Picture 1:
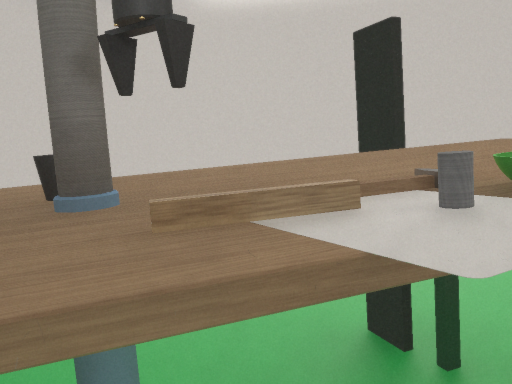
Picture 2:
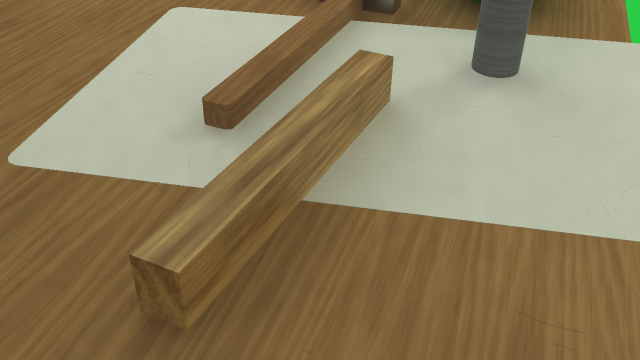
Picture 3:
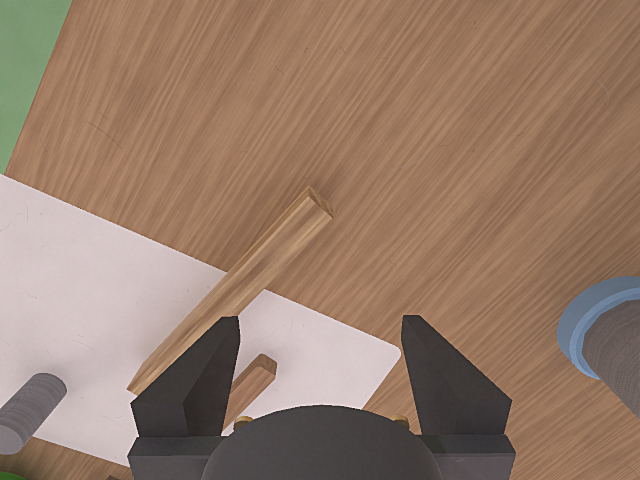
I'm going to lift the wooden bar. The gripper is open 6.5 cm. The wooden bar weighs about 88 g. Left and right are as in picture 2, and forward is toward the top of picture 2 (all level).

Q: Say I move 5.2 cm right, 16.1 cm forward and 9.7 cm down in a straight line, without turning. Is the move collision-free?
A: Yes
